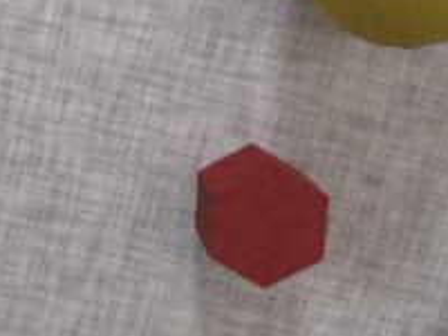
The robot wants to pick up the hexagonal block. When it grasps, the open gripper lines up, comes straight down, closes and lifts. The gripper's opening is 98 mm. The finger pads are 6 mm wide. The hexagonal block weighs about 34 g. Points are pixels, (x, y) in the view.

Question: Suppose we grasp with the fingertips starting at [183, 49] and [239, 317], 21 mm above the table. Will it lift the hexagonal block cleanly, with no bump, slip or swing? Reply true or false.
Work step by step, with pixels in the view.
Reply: Way in: clear.
The fingers overlap it by 8 mm from their tips.
They meet a corner or a slope.
That's too steep for friction to hold.
Answer: false
